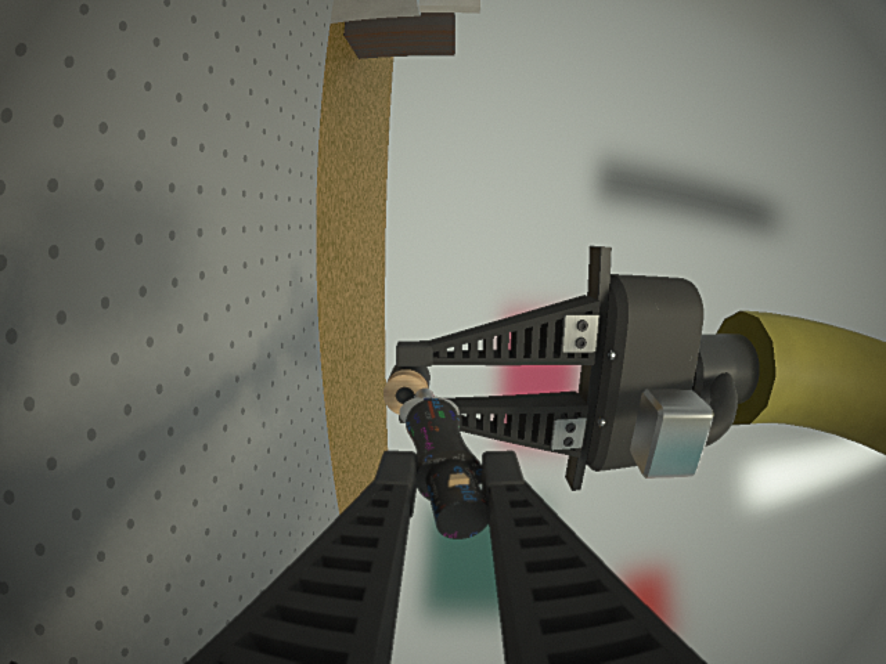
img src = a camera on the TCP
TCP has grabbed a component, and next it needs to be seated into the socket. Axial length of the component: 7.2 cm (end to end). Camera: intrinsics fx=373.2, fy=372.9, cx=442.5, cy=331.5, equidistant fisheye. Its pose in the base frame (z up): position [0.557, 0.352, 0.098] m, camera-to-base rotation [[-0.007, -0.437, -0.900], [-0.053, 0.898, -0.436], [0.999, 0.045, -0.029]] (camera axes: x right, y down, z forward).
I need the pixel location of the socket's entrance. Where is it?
x=405, y=396
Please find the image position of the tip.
x=424, y=396
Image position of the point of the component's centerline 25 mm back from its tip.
x=433, y=426
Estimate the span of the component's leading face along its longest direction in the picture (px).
19
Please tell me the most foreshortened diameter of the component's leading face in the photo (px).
17
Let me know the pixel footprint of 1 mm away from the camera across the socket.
2.1
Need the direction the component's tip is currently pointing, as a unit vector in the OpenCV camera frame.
[-0.17, -0.26, 0.95]
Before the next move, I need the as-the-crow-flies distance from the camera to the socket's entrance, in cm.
16.3 cm
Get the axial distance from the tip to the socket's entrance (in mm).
11.0
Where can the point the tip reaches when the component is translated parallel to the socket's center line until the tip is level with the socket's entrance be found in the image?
x=425, y=386
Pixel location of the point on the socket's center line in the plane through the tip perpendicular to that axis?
x=402, y=406
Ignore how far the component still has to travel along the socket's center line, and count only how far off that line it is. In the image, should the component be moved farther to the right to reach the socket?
No
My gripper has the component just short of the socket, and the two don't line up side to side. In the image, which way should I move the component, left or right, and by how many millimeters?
Left, 7.7 mm
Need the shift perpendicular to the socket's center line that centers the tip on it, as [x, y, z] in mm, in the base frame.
[-3.2, 4.1, -8.9]
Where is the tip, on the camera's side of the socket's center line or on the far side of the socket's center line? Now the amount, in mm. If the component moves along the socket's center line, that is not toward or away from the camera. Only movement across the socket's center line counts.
6.7 mm to the camera's side
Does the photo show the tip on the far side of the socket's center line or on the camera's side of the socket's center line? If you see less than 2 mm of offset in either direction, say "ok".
Camera's side
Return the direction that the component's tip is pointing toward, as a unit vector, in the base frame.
[-0.74, -0.63, -0.21]
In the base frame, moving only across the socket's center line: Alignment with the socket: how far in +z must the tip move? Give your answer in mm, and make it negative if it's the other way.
-8.9
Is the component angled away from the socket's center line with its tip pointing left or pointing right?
Left
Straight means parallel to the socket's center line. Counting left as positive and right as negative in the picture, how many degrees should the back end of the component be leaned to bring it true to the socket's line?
11°
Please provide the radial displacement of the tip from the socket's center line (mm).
10.3
